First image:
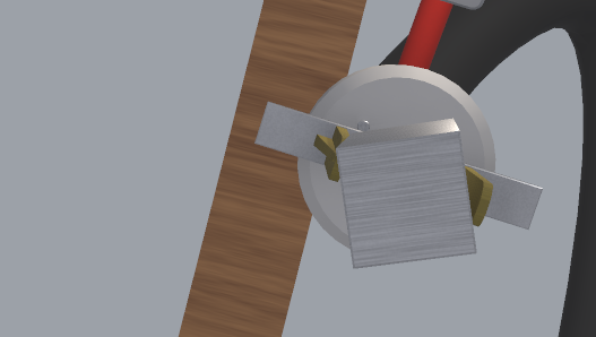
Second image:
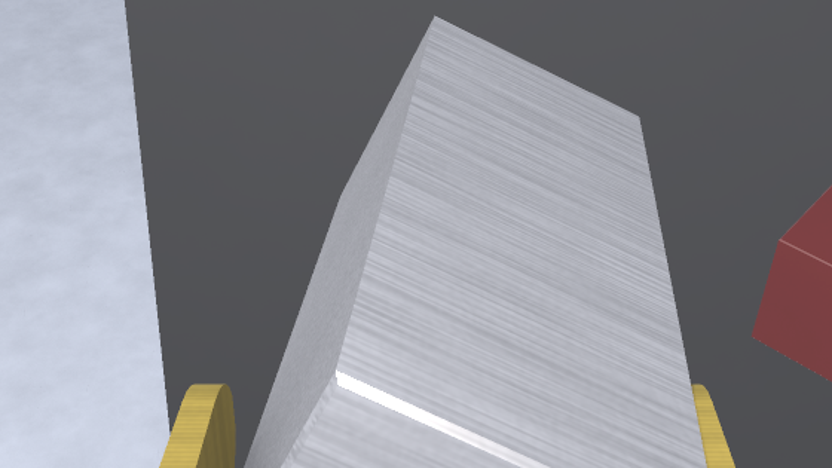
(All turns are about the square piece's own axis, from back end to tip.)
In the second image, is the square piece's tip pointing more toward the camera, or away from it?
away

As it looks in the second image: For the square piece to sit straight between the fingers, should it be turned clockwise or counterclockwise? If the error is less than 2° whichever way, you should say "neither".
counterclockwise

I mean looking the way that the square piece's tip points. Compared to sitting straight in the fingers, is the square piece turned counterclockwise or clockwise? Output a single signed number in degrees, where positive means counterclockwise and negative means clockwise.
-26
